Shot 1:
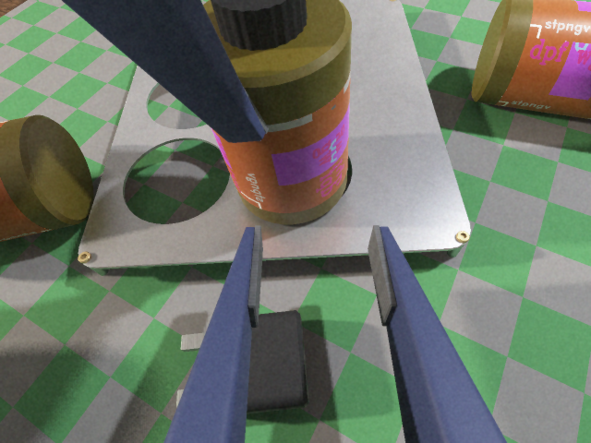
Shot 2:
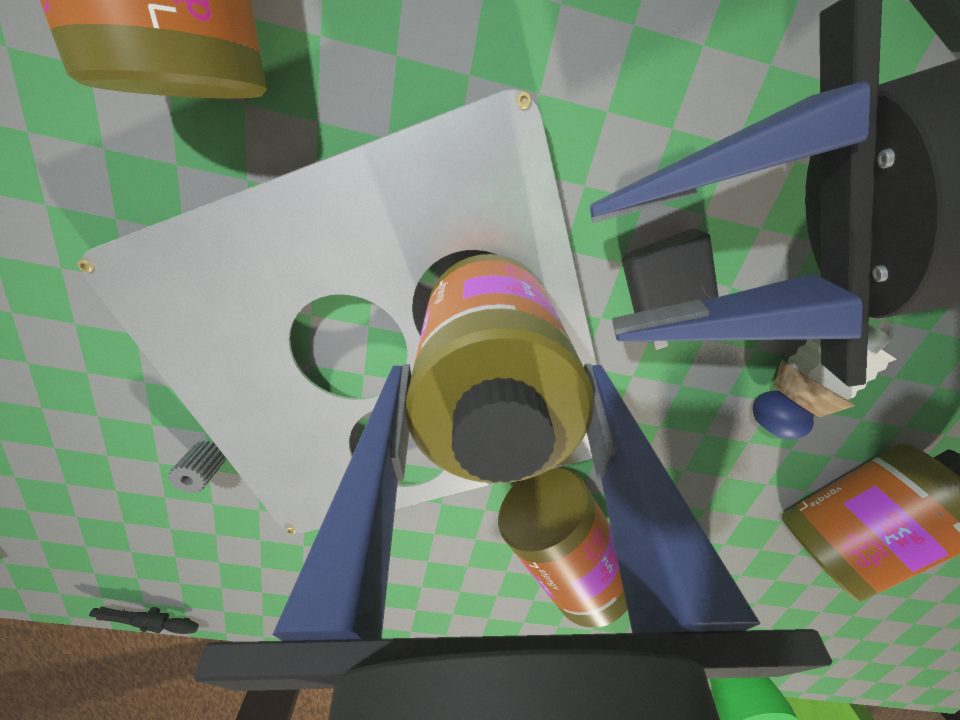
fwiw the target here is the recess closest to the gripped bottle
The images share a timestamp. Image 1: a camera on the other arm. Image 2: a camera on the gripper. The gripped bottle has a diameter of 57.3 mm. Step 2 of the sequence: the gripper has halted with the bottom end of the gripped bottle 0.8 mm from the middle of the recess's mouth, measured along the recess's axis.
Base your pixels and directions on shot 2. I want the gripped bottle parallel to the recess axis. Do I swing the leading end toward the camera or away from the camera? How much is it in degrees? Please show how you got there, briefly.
If it were straight, the gripped bottle would be seen about 21° from end-on
It's seen about 22° from end-on
Its back end leans 22 - 21 = 1° away from the camera, so its leading end points toward the camera
Answer: 1° away
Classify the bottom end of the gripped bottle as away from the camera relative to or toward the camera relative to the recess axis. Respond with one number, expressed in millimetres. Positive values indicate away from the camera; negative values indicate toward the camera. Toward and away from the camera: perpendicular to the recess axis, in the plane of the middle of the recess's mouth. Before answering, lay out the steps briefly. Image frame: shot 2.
Shot 2: leading end at (488, 312), recess at (473, 311)
Shot 1: leading end at (292, 179), recess at (297, 170)
Let g be the gap along the axis, d the offset away from shot 2's camera, and s the offset to the right in shot 2
s ≈ 7.1 mm
In shot 2 it looks 0.8 mm out along the axis: 0.35 g + 0.94 d - 0.05 s = 0.8
In shot 1 it looks -4.4 mm out along the axis: 0.63 g + 0.26 d - 0.73 s = -4.4
Solving: g = 0.9 mm, d = 0.9 mm
Answer: 0.9
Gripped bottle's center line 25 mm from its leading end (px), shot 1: (286, 146)
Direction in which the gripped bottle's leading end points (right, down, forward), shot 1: [0.09, 0.51, 0.86]
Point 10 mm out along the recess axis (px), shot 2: (473, 319)
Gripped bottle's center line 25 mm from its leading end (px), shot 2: (490, 335)
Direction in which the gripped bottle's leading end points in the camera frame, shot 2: [-0.03, -0.48, 0.88]
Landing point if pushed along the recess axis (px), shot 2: (488, 312)
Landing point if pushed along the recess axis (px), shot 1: (292, 180)
